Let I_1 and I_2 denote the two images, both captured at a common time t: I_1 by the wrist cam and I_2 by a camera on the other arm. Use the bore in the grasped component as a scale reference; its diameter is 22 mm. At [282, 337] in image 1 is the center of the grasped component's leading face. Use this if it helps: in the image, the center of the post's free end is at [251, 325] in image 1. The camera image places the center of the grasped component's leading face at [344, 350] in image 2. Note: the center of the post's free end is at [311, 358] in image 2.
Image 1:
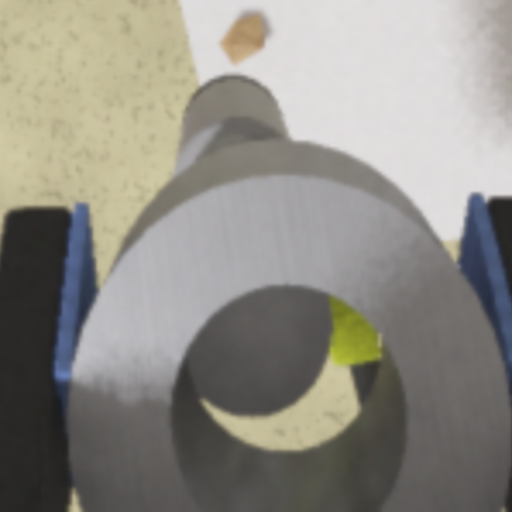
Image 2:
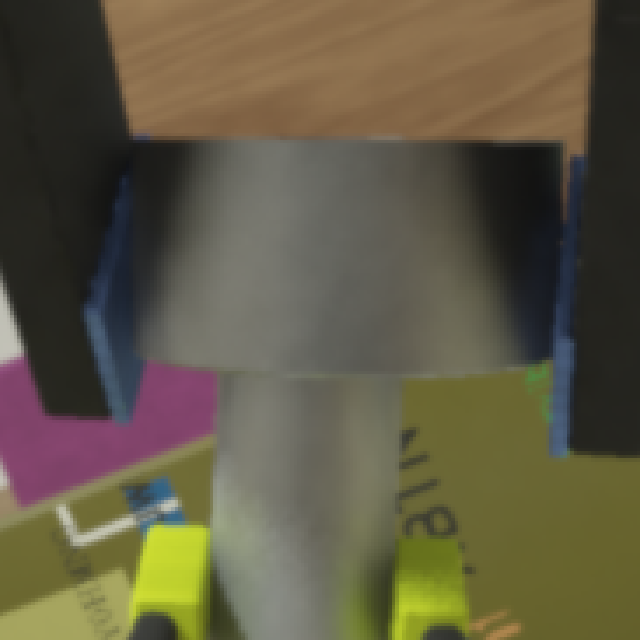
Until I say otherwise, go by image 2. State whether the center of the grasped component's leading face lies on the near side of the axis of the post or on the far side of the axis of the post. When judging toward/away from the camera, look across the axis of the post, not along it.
near side
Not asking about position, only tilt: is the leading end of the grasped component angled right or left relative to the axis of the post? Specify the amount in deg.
2 degrees right
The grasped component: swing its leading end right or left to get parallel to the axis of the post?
left
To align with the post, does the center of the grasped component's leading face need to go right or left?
left
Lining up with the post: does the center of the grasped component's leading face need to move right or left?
left
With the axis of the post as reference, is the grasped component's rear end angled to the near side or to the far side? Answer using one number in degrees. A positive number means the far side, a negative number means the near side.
1
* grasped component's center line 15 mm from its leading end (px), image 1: [287, 392]
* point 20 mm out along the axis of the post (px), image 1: [259, 401]
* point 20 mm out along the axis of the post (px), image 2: [320, 152]
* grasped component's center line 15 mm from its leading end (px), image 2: [346, 194]
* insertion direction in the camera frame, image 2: [-0.04, 0.98, 0.17]
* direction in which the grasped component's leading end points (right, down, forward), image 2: [-0.01, 0.99, 0.16]
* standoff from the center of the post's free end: 1.1 mm
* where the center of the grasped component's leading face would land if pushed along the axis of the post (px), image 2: [344, 361]
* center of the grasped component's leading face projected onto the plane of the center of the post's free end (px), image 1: [282, 333]
